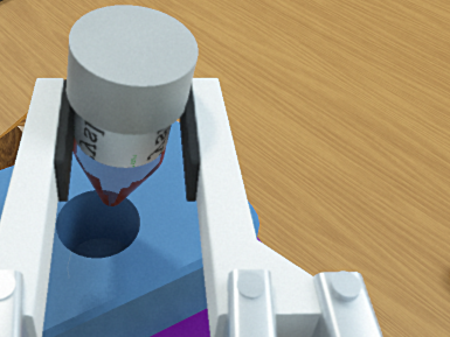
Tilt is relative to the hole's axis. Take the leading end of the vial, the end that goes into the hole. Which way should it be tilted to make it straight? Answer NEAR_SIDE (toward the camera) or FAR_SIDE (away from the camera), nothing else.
NEAR_SIDE
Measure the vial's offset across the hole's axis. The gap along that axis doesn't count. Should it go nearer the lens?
Yes
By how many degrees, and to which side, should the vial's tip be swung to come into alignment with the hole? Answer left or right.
6 degrees, right
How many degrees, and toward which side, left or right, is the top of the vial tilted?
6 degrees, right
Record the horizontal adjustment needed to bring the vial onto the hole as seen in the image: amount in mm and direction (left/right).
3.8 mm left
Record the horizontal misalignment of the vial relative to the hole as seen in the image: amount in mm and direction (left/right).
3.8 mm right
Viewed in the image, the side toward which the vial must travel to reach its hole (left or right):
Left
